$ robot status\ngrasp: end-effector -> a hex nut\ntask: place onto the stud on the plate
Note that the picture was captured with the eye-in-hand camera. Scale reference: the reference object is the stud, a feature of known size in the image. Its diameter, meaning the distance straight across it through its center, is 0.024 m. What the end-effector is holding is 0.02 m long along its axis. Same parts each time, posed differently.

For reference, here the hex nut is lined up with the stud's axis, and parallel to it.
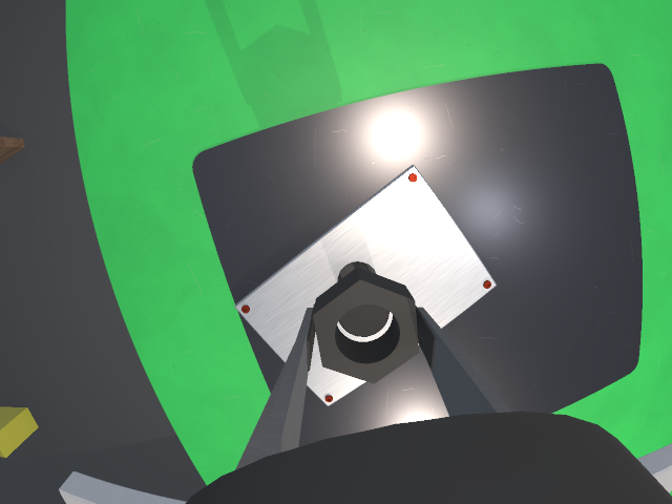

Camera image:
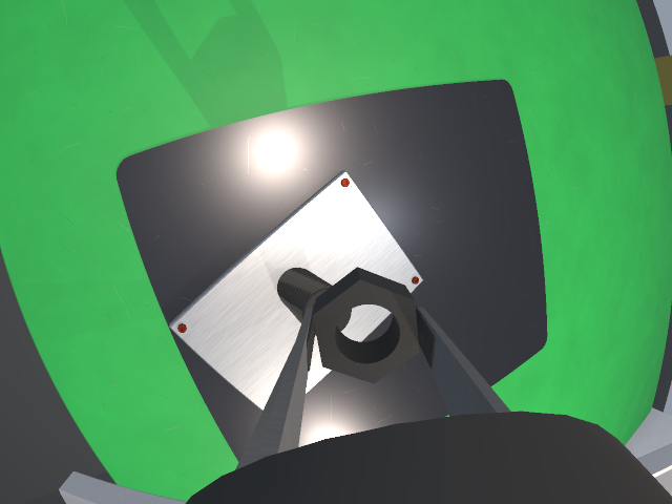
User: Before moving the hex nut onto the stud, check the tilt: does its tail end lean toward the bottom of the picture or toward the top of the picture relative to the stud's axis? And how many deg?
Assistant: down, 3°

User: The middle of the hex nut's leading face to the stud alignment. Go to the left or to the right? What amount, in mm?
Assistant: left, 13.3 mm

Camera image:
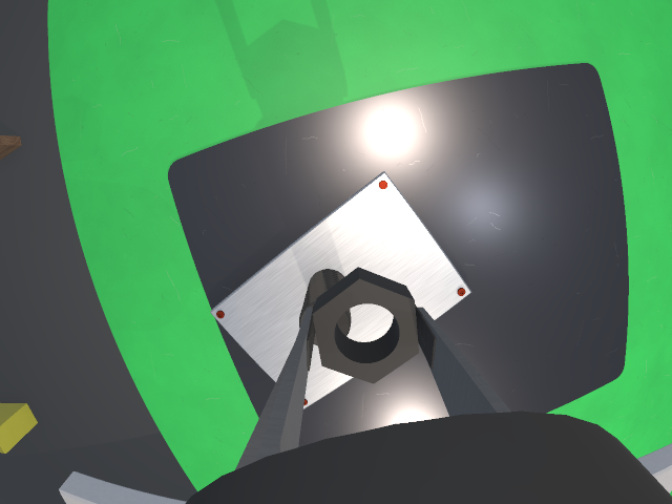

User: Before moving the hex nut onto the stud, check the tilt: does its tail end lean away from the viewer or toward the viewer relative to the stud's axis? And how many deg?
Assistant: toward, 2°

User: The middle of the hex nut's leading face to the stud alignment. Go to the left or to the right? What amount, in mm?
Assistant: left, 17.7 mm

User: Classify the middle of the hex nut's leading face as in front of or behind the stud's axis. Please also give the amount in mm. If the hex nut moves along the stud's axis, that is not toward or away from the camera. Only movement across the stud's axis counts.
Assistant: in front, 4.6 mm

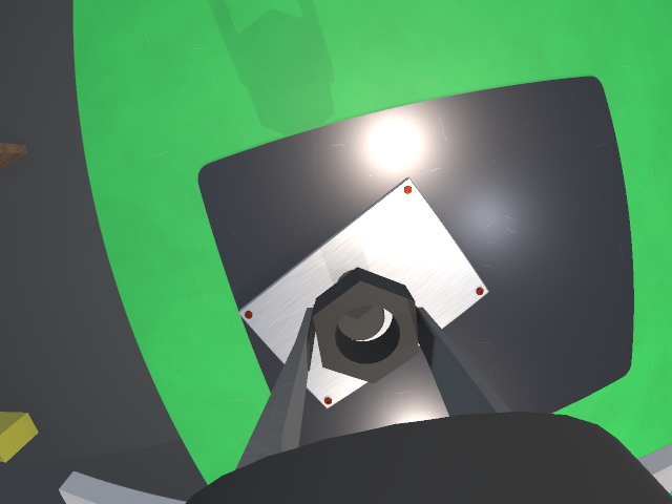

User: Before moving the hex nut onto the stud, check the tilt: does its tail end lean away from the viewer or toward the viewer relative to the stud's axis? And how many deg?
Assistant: away, 3°

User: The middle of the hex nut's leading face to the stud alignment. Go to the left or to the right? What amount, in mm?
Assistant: left, 1.8 mm

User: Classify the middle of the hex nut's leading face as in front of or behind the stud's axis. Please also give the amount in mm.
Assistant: in front, 5.5 mm

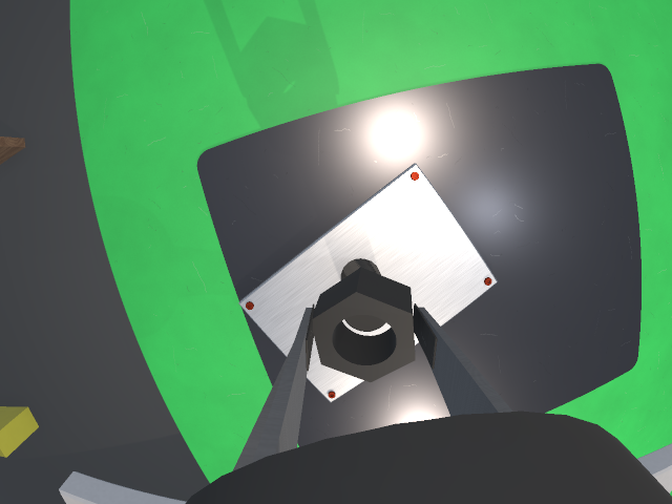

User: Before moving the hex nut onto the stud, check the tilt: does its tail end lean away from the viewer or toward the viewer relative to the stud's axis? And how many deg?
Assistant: away, 11°

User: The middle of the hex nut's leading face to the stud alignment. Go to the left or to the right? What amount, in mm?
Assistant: right, 0.1 mm

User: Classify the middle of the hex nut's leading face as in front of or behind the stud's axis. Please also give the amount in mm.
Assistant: in front, 0.3 mm

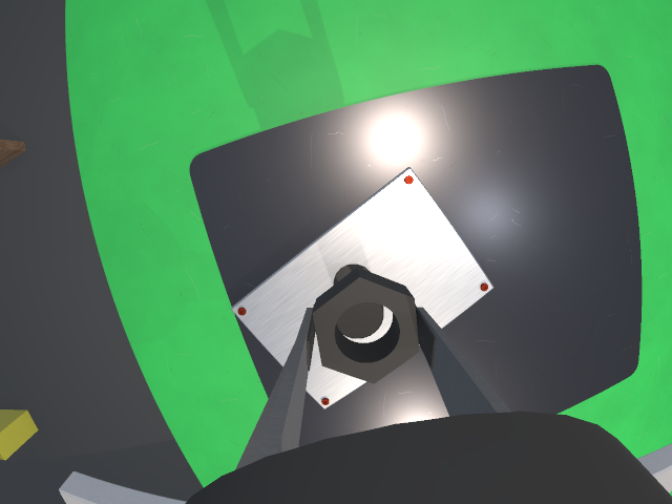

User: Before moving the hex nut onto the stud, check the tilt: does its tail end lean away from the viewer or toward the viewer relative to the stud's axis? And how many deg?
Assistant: toward, 2°

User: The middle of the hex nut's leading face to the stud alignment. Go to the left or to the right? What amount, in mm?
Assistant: left, 2.6 mm

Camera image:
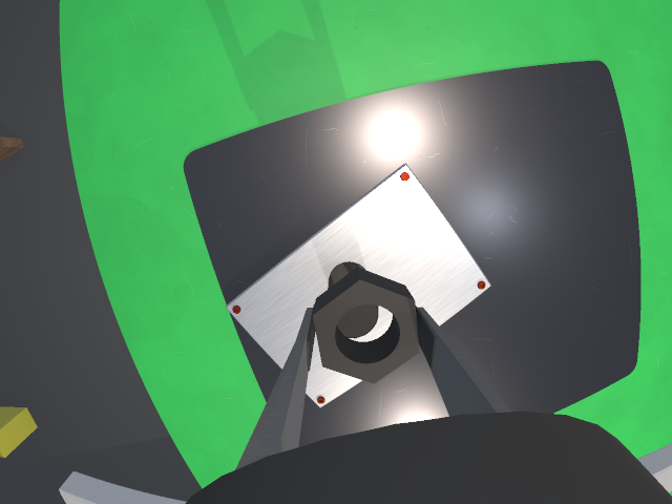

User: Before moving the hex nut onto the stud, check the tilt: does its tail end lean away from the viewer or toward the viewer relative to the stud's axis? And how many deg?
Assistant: 0°

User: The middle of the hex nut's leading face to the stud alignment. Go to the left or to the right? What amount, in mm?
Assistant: left, 5.0 mm

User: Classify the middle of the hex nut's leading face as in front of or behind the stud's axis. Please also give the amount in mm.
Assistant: behind, 1.3 mm

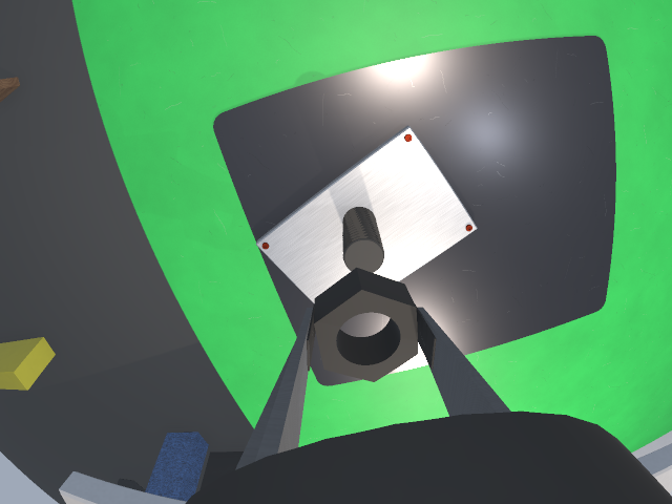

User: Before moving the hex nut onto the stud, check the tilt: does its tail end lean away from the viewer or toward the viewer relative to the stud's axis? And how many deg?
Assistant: toward, 5°

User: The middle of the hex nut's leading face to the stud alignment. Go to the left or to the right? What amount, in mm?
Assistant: right, 3.7 mm

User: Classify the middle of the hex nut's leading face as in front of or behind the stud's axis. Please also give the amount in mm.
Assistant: in front, 1.2 mm
